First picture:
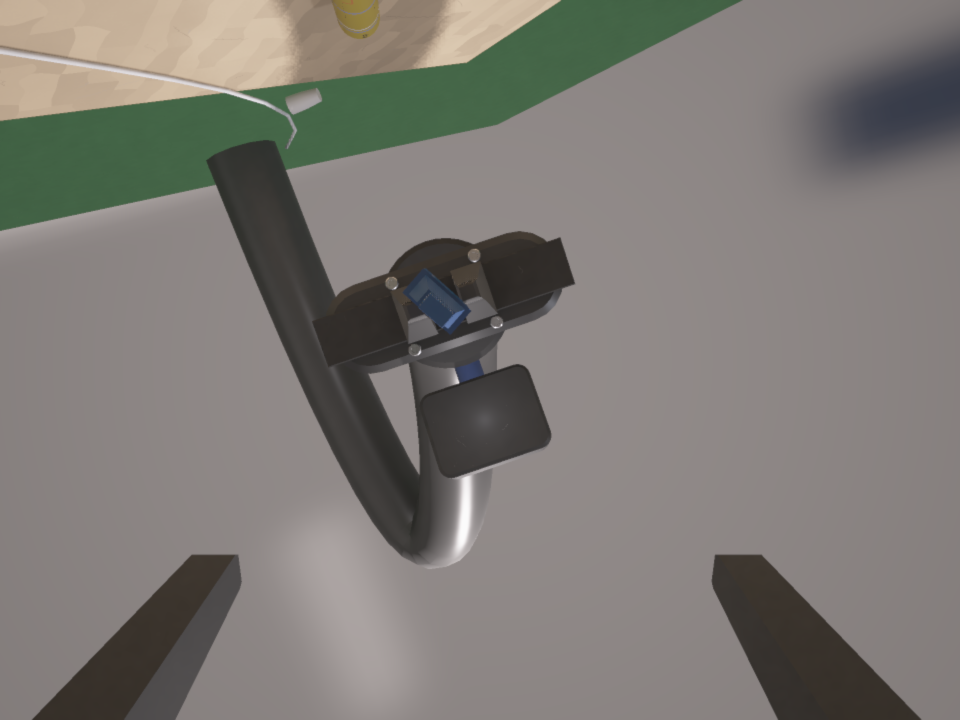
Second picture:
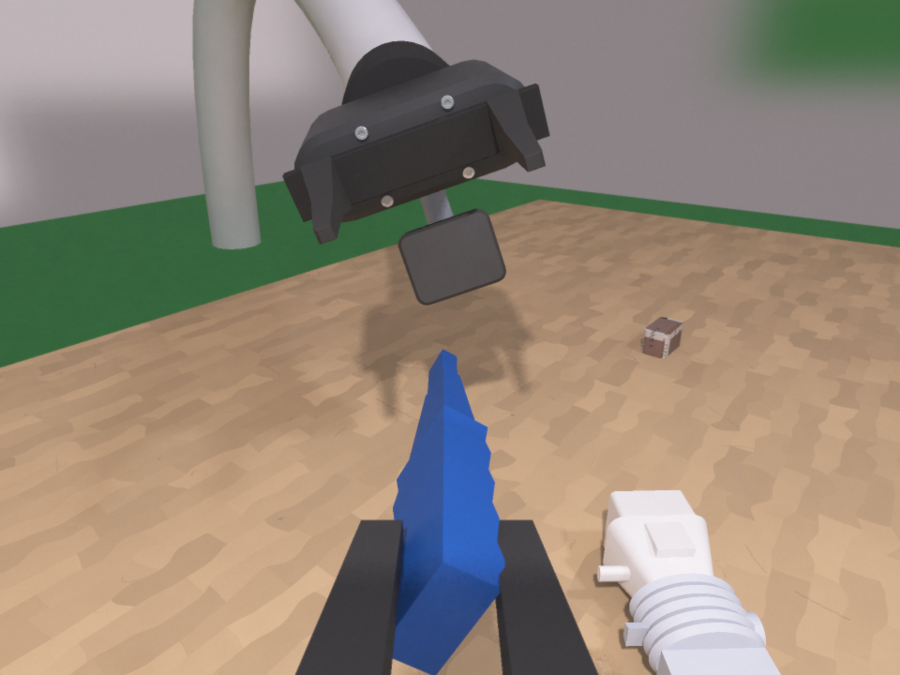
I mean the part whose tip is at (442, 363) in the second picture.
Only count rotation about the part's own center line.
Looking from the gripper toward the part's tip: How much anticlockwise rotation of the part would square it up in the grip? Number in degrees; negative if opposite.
29.8

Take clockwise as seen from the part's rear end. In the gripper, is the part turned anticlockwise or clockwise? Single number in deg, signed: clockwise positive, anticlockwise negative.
29.8

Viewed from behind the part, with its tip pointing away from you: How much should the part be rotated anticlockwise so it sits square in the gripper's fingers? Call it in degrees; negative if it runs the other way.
29.8

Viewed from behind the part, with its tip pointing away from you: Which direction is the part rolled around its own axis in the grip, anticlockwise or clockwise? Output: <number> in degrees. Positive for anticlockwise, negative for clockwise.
-29.8
